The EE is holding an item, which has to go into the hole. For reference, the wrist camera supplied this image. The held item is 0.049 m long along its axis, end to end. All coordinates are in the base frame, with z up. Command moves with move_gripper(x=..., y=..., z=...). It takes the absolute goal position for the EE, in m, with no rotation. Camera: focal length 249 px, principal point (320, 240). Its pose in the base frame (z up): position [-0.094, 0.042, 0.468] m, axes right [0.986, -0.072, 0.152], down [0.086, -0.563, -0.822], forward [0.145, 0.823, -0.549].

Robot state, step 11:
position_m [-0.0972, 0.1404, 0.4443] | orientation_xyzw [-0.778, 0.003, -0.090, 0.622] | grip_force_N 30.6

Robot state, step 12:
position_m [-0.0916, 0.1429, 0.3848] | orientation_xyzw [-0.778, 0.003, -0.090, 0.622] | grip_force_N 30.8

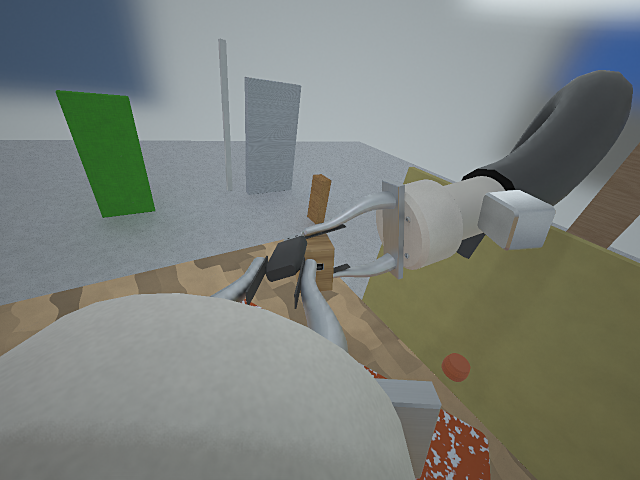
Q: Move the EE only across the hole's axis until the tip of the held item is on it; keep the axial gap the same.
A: move_gripper(x=-0.0748, y=0.1402, z=0.3614)
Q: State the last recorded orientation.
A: [-0.778, 0.003, -0.090, 0.622]
